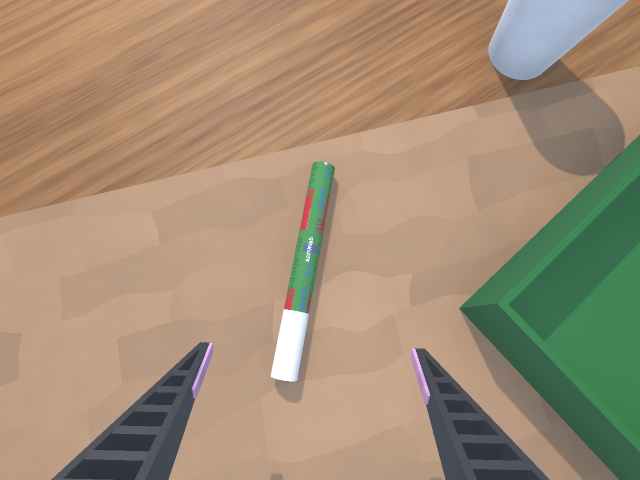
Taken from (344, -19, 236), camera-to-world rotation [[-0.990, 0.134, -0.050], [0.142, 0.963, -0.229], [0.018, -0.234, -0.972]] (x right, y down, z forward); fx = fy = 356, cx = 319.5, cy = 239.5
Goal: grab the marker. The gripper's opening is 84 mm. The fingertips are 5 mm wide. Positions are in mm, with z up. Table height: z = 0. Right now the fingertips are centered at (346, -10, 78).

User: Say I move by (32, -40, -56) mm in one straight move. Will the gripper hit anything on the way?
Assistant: No

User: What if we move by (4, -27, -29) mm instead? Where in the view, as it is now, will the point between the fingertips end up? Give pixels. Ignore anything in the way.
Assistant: (298, 293)

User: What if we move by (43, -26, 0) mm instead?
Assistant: (207, 302)

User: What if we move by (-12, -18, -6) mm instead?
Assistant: (334, 302)

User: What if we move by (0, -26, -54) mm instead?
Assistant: (306, 298)

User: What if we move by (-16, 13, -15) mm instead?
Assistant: (351, 370)

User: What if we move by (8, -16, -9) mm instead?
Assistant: (291, 314)

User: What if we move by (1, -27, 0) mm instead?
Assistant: (301, 286)

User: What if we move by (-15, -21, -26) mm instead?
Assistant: (336, 298)
